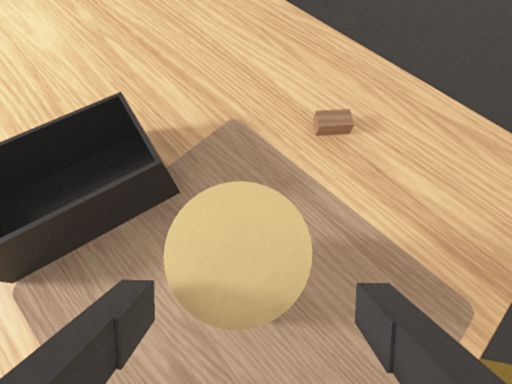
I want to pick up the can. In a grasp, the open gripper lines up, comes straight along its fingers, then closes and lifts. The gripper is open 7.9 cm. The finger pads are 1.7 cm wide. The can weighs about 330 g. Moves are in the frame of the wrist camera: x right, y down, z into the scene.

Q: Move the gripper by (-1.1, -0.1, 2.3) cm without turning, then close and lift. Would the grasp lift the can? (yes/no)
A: yes

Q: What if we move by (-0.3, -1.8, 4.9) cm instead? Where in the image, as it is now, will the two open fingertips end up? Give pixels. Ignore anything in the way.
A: (181, 235) and (317, 236)

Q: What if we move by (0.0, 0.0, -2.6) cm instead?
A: (120, 337) and (389, 340)
